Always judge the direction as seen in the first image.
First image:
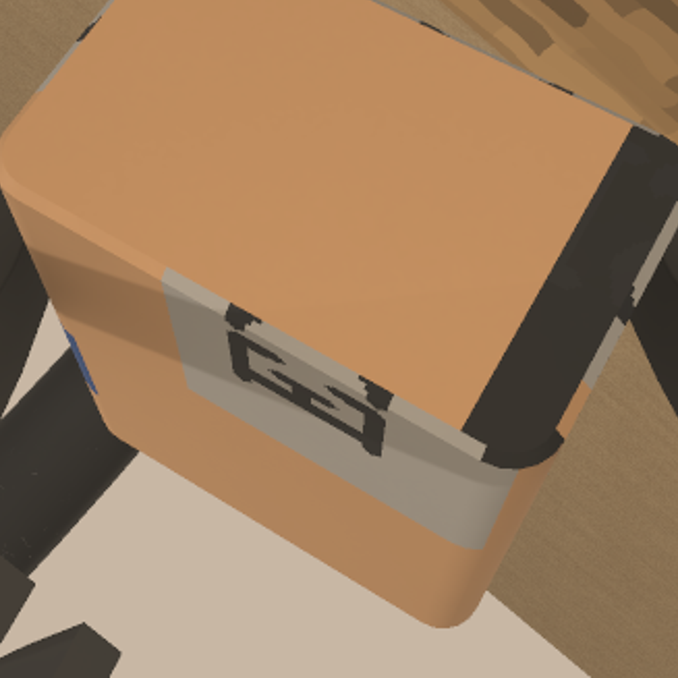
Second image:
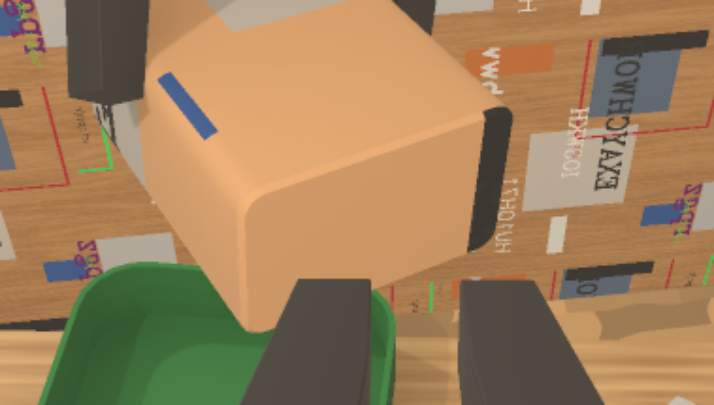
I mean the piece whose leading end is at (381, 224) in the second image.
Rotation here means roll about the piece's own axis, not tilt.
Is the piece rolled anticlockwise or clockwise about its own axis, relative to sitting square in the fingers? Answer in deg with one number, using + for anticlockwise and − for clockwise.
-31
